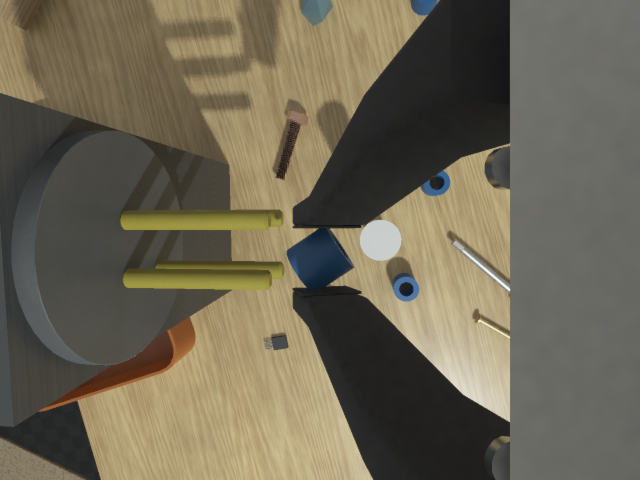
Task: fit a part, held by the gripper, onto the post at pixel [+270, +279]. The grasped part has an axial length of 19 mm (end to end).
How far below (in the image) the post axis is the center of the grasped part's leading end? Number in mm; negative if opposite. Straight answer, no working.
-3.7
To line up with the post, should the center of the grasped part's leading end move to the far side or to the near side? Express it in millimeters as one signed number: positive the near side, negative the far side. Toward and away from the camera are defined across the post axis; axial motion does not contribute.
-16.7
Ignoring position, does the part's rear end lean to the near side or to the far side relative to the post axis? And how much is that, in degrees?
5° to the near side
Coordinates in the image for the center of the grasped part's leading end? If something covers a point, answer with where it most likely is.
(301, 271)
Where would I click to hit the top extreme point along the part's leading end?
(287, 250)
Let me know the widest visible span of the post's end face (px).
14
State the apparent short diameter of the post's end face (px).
3
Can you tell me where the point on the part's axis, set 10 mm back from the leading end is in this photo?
(321, 257)
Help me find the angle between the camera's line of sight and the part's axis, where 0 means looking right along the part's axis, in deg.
79
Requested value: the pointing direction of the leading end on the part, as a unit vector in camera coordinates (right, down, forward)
[-0.83, 0.55, 0.10]
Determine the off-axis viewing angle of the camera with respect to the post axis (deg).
76
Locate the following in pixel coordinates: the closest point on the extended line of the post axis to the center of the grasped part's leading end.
(307, 280)
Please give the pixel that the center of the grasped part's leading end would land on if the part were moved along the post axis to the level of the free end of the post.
(260, 271)
